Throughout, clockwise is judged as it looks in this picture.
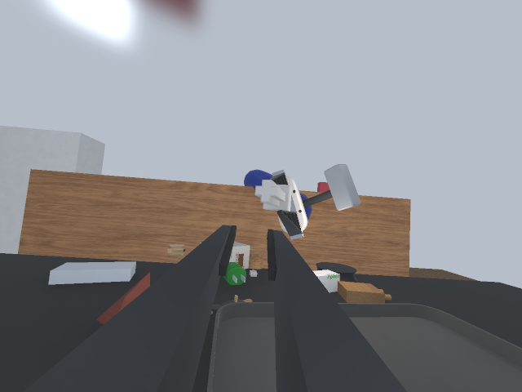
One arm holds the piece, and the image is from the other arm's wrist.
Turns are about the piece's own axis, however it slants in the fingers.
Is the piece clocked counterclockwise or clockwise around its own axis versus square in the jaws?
clockwise

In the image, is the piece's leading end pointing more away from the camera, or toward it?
toward

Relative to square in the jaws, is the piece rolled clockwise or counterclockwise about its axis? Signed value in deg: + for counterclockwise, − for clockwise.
-20
